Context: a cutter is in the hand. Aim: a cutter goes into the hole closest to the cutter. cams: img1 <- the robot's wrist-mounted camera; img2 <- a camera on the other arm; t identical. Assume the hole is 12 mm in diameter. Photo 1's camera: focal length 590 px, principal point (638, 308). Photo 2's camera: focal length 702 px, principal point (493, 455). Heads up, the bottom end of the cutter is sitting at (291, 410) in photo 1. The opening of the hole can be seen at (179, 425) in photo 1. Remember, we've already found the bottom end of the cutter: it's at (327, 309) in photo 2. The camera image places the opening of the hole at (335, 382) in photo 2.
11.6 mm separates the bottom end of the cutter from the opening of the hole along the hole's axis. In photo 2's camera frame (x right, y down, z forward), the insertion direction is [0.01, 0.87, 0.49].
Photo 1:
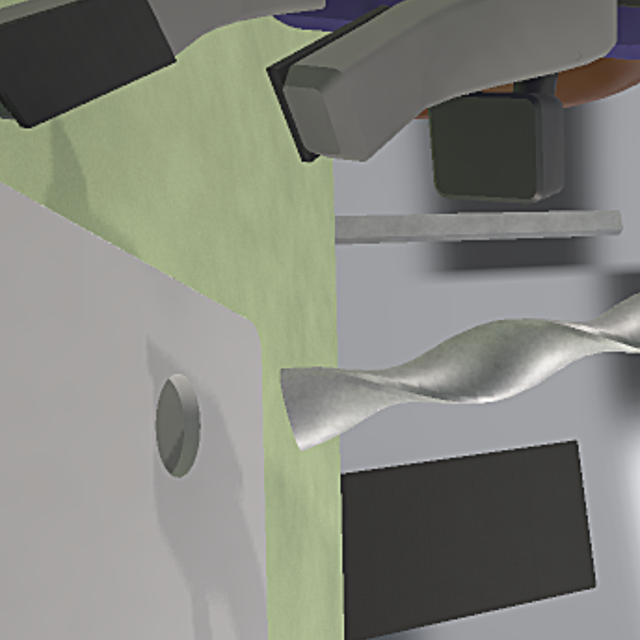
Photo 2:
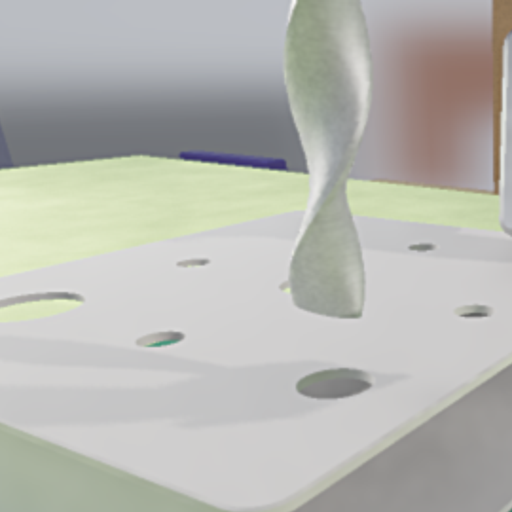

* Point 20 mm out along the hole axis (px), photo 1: (366, 404)
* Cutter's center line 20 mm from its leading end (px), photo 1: (457, 369)
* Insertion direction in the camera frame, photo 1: [-0.95, 0.07, -0.31]
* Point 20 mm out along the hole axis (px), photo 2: (318, 250)
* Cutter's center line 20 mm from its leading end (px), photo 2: (328, 163)
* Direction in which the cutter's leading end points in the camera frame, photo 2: [-0.13, 0.84, 0.53]
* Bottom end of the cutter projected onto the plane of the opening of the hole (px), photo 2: (336, 383)
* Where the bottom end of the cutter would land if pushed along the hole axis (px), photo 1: (180, 422)
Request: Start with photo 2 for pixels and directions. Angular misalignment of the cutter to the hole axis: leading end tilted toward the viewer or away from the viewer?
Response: Away
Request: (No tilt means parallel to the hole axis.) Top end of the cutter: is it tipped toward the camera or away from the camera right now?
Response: toward
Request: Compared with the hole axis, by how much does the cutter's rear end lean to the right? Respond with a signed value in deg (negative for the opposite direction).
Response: 7
